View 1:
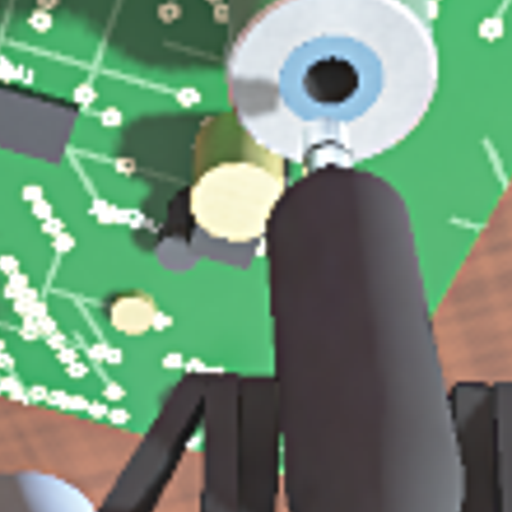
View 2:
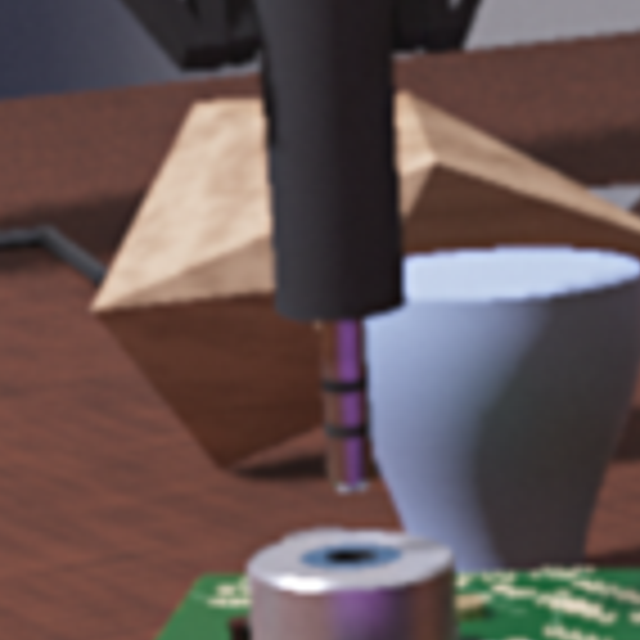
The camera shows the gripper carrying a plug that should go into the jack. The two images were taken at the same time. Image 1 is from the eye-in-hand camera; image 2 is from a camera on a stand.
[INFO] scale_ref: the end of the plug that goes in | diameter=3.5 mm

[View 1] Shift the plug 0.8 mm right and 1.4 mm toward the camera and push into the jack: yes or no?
No. Swing the plug's back end 2 degrees left and 5 degrees away from the camera, pivoting on its leading end. Then make that move, and slide it straight in.
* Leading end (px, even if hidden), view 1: (323, 135)
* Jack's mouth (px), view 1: (331, 80)
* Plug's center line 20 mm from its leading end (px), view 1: (343, 278)
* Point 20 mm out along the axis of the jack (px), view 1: (341, 236)
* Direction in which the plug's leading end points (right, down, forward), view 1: [0.08, -0.58, 0.81]
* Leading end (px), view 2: (352, 485)
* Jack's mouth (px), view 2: (351, 556)
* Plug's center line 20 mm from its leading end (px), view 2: (336, 226)
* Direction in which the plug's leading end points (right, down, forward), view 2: [0.09, 0.95, 0.31]
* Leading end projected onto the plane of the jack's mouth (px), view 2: (355, 551)
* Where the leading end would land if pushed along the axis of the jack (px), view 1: (321, 98)
